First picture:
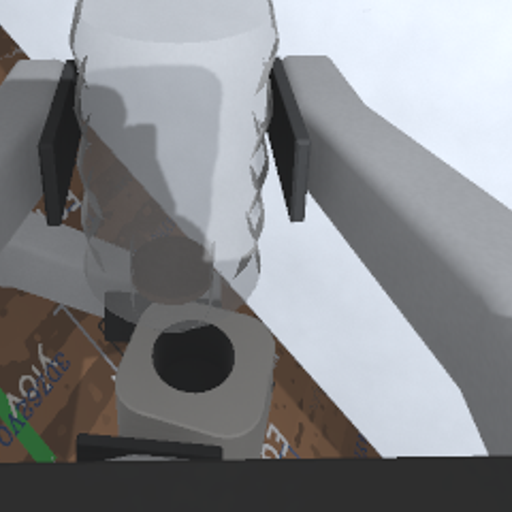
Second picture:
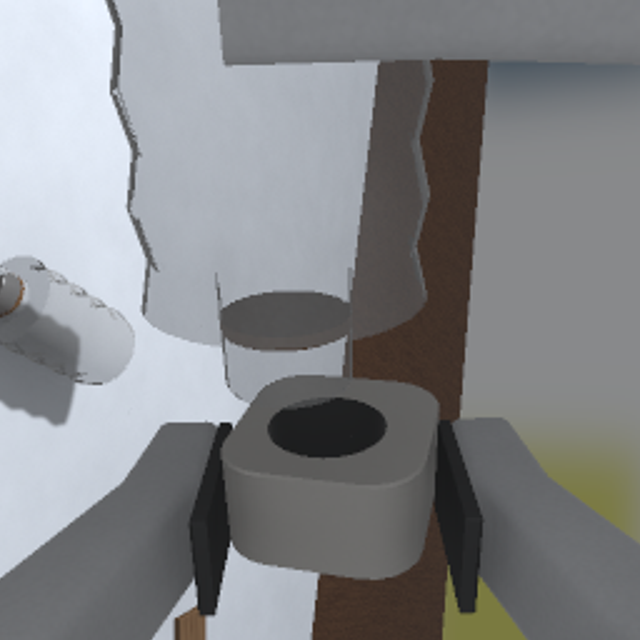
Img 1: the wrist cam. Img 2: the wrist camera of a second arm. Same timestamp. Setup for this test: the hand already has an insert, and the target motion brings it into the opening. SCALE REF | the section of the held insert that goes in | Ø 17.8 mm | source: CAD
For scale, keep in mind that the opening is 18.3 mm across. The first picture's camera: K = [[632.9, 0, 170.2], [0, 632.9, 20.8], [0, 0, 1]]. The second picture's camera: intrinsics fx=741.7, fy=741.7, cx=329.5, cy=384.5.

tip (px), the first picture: (171, 300)
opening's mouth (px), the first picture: (193, 354)
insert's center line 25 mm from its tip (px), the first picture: (172, 210)
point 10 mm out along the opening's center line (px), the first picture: (193, 321)
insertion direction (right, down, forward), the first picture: [0.02, 0.92, 0.39]
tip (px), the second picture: (289, 380)
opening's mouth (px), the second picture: (327, 425)
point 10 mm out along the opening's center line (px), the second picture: (325, 366)
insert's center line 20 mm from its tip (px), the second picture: (282, 240)
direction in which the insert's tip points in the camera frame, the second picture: [0.03, 0.90, 0.44]
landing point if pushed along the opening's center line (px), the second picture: (293, 443)
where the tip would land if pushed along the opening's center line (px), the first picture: (172, 334)
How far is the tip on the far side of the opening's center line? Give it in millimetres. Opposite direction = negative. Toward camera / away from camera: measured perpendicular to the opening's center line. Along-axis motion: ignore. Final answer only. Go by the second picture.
-4.6
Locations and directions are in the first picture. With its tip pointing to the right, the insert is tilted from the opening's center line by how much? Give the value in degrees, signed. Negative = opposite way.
-1
